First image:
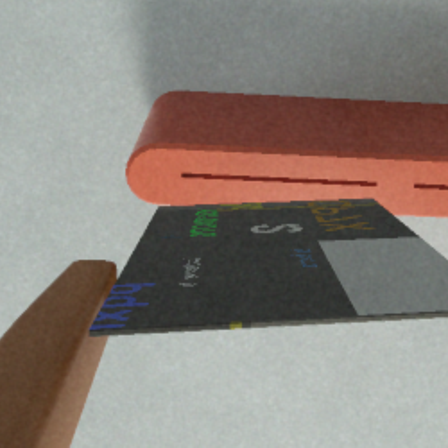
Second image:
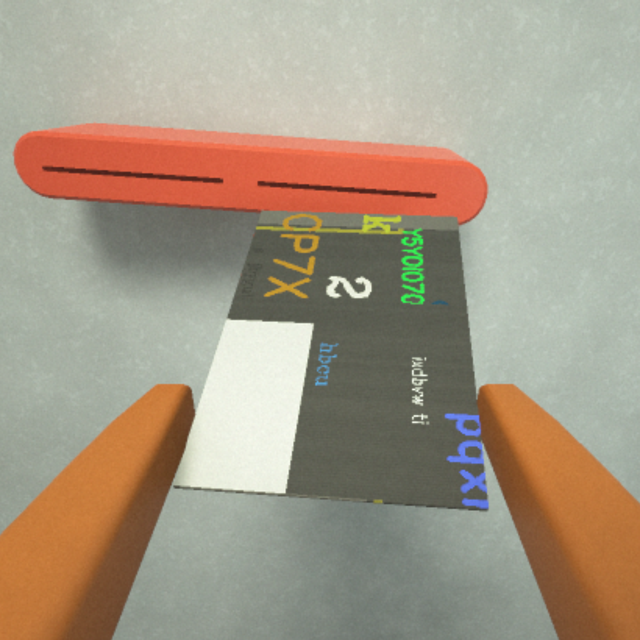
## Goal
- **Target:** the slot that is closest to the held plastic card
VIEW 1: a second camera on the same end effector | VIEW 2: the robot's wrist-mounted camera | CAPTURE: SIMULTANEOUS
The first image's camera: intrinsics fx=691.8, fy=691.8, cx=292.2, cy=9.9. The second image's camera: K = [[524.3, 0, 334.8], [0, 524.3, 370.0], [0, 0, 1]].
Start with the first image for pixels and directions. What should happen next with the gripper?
Tilt the held plastic card's rear end 3.7 degrees left and 20.9 degrees farther from the camera, pivoting on its leading end. Turn it 3.6 degrees clockwise, as seen from its rear end. Shift the held plastic card 3 mm right and 3 mm farther from the camera. Then slide it straight in.

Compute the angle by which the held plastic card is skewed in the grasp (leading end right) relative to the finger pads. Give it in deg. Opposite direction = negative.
-5.2
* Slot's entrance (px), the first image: (279, 179)
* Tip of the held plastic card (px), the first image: (267, 203)
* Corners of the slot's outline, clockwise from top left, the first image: (184, 173), (374, 181), (373, 186), (184, 177)
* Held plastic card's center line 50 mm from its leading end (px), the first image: (282, 252)
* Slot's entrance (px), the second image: (347, 189)
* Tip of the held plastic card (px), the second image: (358, 214)
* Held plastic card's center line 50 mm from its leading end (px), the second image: (343, 345)
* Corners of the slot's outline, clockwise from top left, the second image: (260, 181), (434, 193), (433, 198), (260, 186)
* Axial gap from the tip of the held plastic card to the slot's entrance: 18 mm
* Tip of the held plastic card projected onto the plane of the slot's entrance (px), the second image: (357, 201)
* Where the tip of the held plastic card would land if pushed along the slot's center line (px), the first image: (268, 168)
